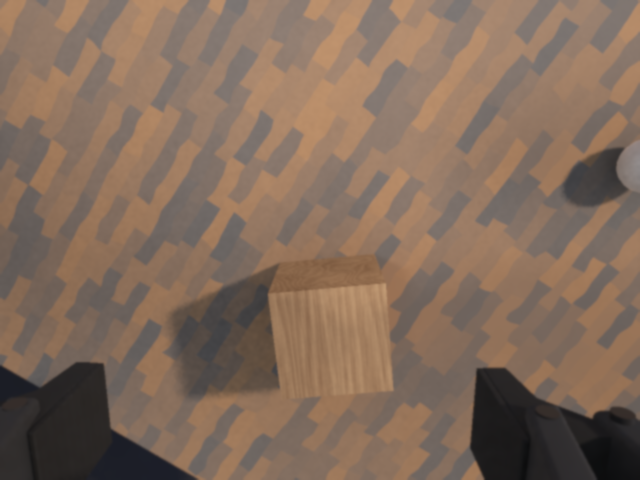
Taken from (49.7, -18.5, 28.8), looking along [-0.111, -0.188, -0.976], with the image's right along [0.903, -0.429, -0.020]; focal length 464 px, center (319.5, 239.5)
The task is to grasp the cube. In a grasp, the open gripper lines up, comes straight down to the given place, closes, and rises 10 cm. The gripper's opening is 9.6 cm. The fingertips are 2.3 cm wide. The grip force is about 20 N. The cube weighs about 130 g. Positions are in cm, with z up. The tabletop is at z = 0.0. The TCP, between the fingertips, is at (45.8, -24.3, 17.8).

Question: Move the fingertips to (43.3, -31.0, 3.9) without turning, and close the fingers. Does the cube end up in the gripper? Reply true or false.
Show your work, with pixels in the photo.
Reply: Open fingertips: (242, 380) and (404, 382)
Their height above the table: 3.9 cm
Way in: clear.
The fingers overlap it by 2.2 cm from their tips.
Width at the pads: 6.0 cm
Once gripped, the pads press on it head-on.
Weight: about 130 g
Center of mass: (331, 320), 2.9 cm horizontally from the middle of where it's gripped
The pads can hold that.
Answer: true
